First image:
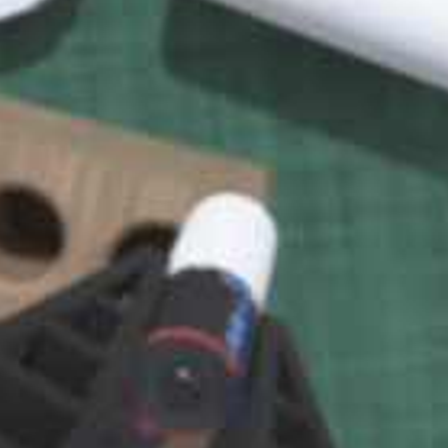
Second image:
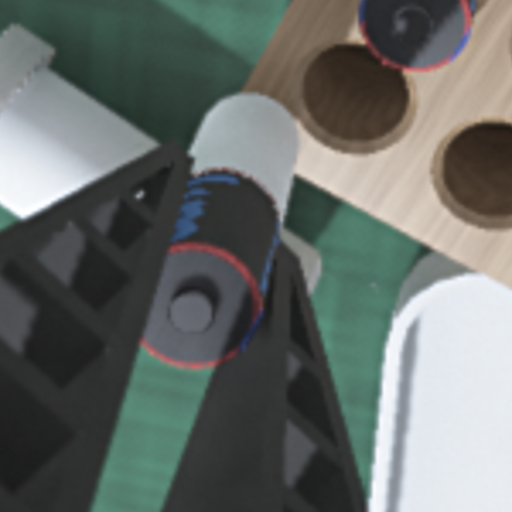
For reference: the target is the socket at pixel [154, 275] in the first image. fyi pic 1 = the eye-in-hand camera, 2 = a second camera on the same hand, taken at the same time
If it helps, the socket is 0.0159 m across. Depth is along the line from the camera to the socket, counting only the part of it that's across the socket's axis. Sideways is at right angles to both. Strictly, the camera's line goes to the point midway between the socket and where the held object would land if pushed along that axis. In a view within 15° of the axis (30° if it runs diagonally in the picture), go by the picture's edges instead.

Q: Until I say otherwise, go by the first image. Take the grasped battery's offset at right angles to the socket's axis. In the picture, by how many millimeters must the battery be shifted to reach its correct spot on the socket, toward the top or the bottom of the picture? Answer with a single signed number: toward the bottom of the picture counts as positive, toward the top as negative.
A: +7.6 mm
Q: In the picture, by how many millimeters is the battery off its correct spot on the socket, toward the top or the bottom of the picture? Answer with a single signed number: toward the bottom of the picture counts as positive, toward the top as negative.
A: -7.6 mm
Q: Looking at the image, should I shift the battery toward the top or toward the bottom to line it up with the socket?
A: Shift it toward the bottom of the image.
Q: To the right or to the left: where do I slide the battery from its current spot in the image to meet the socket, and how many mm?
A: To the left, 12.5 mm
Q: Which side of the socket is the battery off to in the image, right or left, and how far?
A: Right, 12.5 mm
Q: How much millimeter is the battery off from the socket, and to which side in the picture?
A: 12.5 mm to the right
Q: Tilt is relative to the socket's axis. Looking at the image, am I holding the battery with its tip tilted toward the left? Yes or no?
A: No
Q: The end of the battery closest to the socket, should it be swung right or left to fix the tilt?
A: It should be swung left.
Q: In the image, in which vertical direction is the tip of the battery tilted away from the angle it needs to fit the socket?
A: Up
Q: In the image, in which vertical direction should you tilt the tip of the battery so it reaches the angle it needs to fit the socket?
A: Down
